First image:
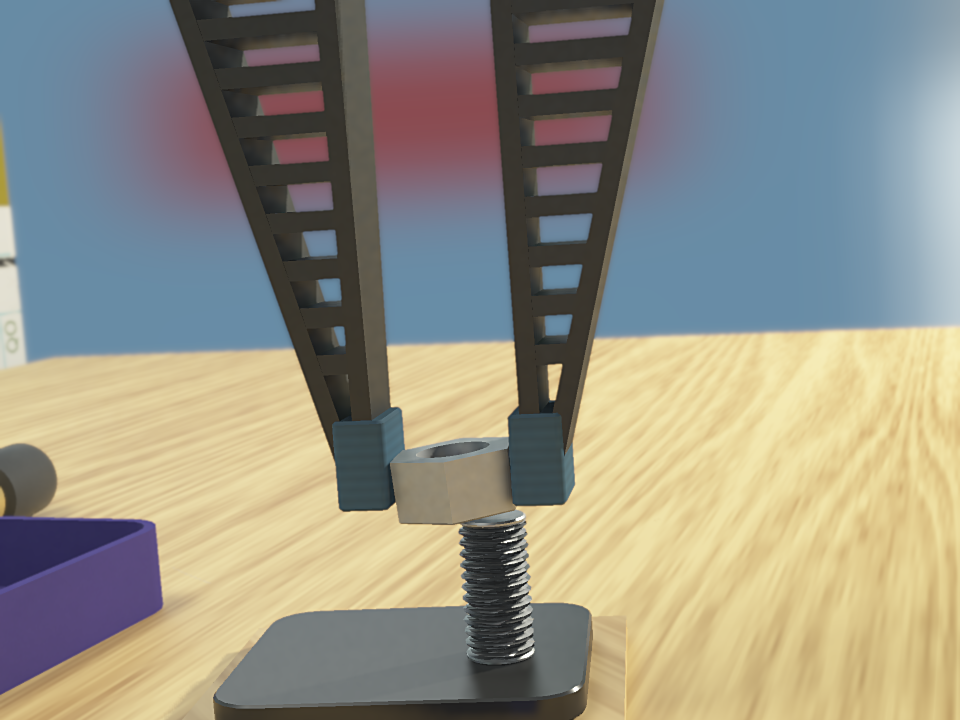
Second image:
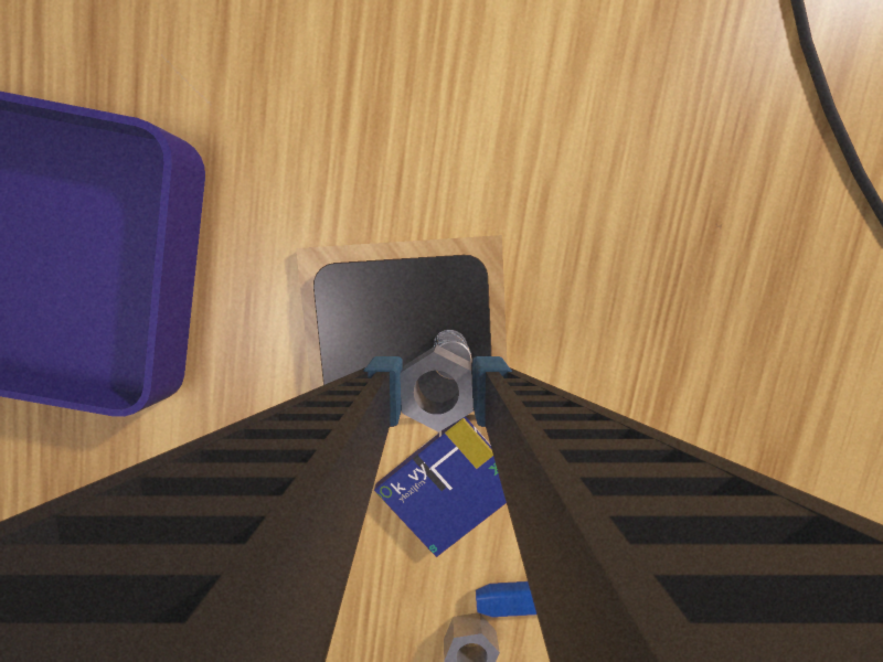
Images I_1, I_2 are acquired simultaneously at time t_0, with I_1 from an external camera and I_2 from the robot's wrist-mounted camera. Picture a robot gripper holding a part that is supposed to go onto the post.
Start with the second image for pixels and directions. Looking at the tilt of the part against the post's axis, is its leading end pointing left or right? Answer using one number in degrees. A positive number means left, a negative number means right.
-4
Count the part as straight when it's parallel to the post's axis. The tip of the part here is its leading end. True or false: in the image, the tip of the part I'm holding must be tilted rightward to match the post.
False
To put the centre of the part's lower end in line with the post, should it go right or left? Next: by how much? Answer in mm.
right, 3.9 mm
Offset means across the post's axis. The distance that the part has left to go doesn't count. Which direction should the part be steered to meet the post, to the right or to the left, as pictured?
It should be steered to the right.
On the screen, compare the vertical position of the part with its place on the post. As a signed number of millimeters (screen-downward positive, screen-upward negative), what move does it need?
-5.9 mm
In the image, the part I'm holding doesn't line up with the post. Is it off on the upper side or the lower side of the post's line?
lower
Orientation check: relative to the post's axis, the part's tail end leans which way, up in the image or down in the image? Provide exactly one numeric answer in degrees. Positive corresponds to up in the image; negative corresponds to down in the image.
0
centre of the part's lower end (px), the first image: [461, 509]
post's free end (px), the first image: [491, 515]
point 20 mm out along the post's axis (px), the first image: [483, 398]
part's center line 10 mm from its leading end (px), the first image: [452, 450]
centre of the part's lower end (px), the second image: [439, 382]
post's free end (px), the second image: [452, 360]
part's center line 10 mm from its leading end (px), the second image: [436, 392]
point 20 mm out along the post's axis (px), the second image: [455, 378]
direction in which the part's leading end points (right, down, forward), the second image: [0.08, -0.14, 0.99]
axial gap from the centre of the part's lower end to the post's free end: 2.4 mm
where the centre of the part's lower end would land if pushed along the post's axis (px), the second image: [439, 379]
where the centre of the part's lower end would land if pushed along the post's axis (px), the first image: [462, 524]
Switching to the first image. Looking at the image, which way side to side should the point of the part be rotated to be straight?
Left
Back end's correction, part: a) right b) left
a
